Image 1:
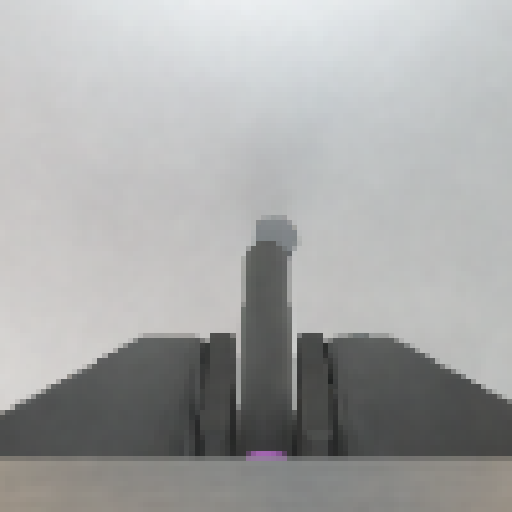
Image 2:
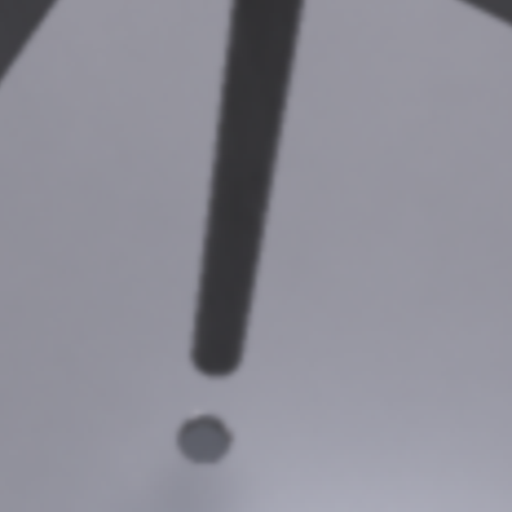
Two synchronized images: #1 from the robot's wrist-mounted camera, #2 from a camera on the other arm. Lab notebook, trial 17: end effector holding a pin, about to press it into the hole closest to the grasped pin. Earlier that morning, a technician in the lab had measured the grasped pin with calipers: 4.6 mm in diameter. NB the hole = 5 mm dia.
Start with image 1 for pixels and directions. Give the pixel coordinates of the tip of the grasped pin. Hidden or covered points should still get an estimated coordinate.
(266, 260)
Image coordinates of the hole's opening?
(274, 239)
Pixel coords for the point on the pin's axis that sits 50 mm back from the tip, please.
(266, 415)
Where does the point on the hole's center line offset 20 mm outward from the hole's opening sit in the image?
(275, 285)
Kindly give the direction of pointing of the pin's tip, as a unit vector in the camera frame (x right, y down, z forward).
[0.00, -0.26, 0.97]
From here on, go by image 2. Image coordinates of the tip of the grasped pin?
(216, 357)
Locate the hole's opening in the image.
(204, 438)
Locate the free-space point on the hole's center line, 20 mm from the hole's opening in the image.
(222, 312)
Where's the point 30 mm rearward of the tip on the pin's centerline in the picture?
(251, 112)
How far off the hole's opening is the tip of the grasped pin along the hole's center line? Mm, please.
11.6 mm
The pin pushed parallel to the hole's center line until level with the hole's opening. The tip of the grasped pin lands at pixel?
(206, 427)
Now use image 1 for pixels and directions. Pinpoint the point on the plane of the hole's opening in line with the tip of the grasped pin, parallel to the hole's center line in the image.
(266, 234)
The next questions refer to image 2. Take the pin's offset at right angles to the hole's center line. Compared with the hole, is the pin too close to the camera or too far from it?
Too far
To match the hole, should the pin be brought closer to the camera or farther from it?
Closer
